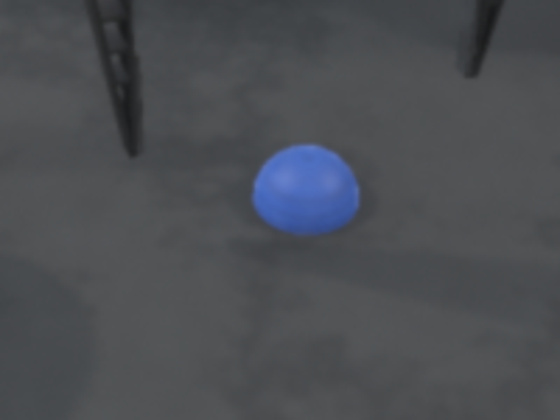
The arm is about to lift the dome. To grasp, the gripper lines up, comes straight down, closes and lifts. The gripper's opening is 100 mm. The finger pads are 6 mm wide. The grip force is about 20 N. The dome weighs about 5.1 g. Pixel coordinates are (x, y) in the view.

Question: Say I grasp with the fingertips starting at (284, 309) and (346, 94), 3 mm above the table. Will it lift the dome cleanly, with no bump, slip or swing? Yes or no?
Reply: Yes
